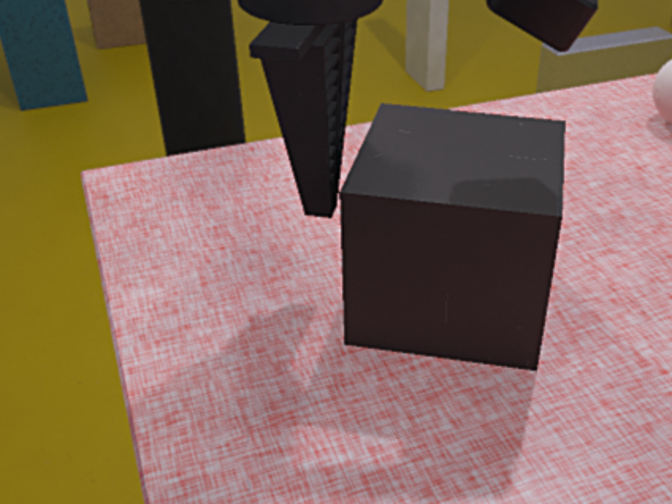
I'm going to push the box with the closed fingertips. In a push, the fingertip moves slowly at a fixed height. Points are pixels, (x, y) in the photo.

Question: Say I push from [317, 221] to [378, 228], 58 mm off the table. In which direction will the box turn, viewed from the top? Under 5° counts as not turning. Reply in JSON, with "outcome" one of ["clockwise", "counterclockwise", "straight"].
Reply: {"outcome": "counterclockwise"}
